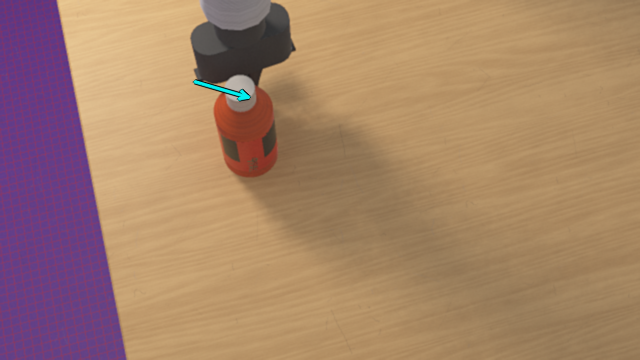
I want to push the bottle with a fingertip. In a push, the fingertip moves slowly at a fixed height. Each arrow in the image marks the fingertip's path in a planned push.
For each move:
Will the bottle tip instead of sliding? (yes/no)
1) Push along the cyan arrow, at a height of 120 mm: yes
